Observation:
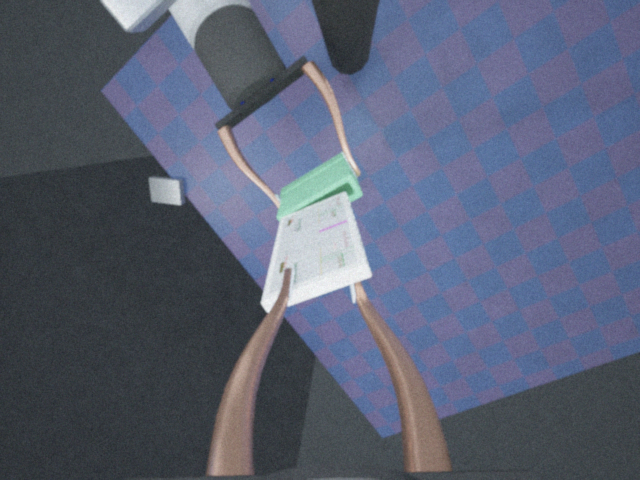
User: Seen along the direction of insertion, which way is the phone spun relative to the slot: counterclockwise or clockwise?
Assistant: It's spun clockwise.
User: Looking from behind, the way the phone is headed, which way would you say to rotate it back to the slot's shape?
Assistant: Counterclockwise.
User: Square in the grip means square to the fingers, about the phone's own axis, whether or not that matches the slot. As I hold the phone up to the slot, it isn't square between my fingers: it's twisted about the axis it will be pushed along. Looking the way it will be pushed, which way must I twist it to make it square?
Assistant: Clockwise
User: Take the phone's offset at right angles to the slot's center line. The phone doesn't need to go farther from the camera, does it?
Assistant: No, it doesn't.
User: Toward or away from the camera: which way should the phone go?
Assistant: Toward the camera
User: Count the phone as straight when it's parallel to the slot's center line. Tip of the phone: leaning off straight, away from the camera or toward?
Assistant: Away
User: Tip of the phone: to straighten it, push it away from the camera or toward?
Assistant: Toward
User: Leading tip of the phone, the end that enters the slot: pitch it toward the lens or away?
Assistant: Toward the lens
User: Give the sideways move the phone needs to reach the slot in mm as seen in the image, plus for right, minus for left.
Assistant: +4.0 mm
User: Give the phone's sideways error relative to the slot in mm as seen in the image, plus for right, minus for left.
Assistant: -4.0 mm
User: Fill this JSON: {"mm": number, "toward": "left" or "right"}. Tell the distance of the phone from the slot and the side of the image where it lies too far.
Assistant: {"mm": 4.0, "toward": "left"}
